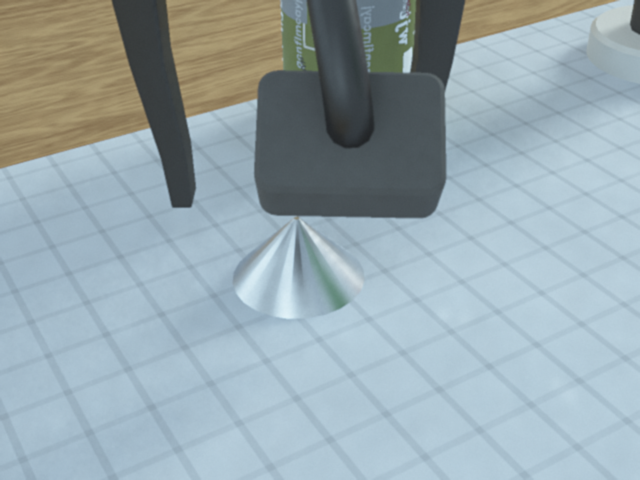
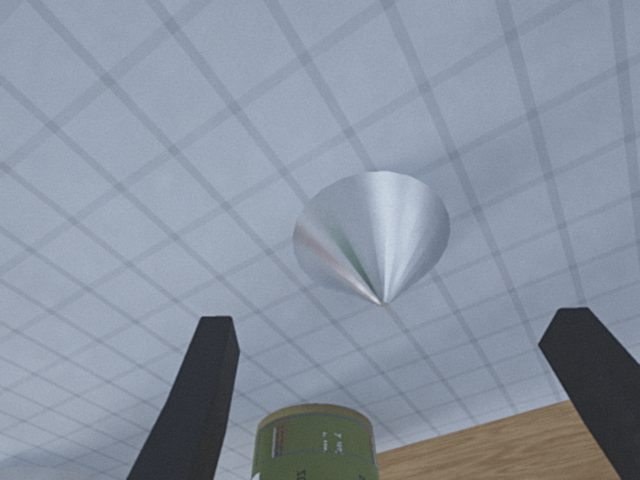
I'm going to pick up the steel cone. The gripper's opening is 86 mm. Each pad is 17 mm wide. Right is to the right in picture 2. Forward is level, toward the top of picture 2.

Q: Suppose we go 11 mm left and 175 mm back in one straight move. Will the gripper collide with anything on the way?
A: Yes
